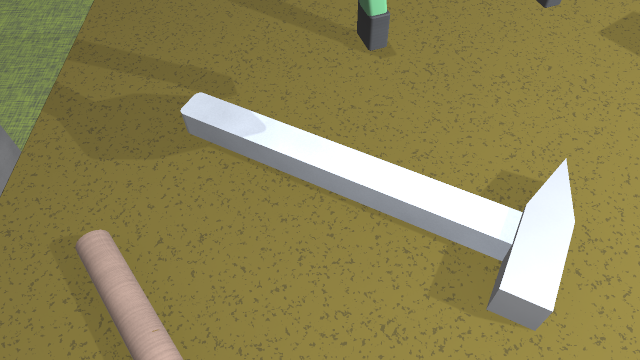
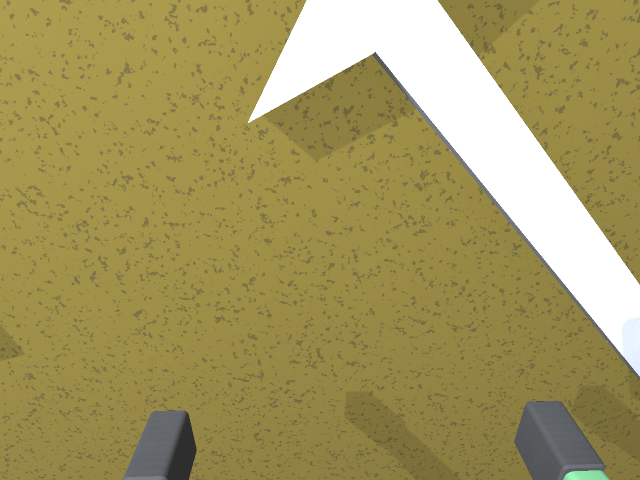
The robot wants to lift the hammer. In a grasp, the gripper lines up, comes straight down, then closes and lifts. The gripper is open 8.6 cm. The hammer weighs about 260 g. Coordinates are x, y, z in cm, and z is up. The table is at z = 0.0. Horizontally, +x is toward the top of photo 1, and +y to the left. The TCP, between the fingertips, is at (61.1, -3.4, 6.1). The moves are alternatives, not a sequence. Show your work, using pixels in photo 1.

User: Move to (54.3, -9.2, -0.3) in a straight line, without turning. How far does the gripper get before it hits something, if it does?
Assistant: Path of the gripper's tip: (460, 18) to (570, 201)
Height above the table: 6.1 cm to -0.3 cm
After 7.9 cm, a finger hits the hammer at (455, 189).
Answer: About 7.9 cm

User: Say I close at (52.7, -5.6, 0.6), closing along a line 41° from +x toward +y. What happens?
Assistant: Open fingertips: (443, 168) and (594, 281)
Their height above the table: 0.6 cm
Way in: clear.
The fingers overlap it by 1.5 cm from their tips.
Width at the pads: 3.6 cm
Once gripped, the pads press on it about 10° from head-on.
Weight: about 260 g
Center of mass: (506, 236), 1.3 cm horizontally from the middle of where it's gripped
The pads can hold that.
Answer: It's held firmly, and lifts cleanly.
